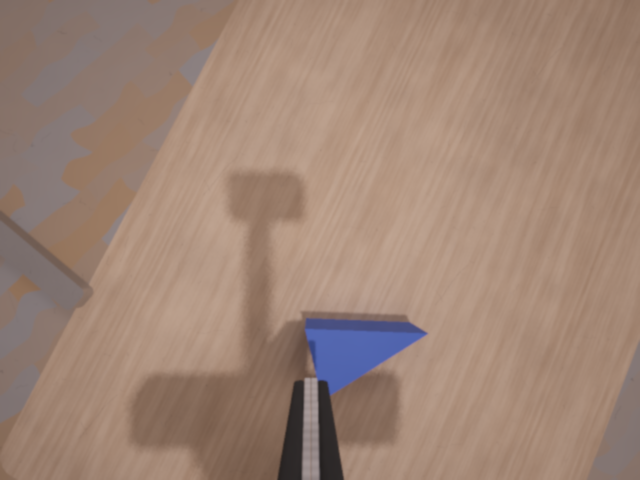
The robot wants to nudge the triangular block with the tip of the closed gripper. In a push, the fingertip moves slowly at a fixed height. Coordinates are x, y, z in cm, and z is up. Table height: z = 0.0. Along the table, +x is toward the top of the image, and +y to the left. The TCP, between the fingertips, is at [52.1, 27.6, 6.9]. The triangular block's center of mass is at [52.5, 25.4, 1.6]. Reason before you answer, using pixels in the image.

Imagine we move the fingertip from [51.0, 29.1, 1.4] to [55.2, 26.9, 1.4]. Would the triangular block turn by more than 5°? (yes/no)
Center of mass: [348, 345]
Path: [284, 371] to [322, 298]
Looking along the push, its line passes 2.6 cm left of the center of mass.
Pushing on the left turns it clockwise.
Answer: yes
